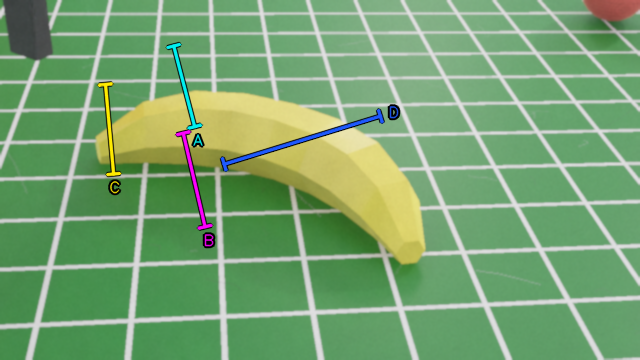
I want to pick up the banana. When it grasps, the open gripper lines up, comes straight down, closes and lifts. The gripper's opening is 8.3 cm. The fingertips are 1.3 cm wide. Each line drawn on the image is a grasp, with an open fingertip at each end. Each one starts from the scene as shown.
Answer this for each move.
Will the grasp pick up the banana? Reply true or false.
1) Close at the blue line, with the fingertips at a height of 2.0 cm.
false
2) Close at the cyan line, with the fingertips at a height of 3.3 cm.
false
